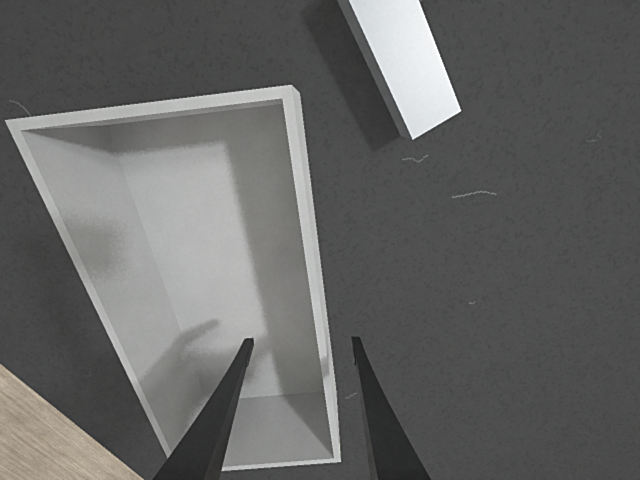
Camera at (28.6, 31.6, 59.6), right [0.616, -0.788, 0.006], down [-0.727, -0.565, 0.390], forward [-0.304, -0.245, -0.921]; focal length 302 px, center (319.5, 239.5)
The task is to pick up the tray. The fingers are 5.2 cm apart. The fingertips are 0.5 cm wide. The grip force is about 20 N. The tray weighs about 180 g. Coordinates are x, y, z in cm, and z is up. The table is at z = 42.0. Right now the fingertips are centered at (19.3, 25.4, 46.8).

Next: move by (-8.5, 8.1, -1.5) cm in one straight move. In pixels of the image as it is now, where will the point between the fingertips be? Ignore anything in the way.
(112, 345)

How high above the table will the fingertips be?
3.3 cm

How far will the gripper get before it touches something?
About 1.3 cm
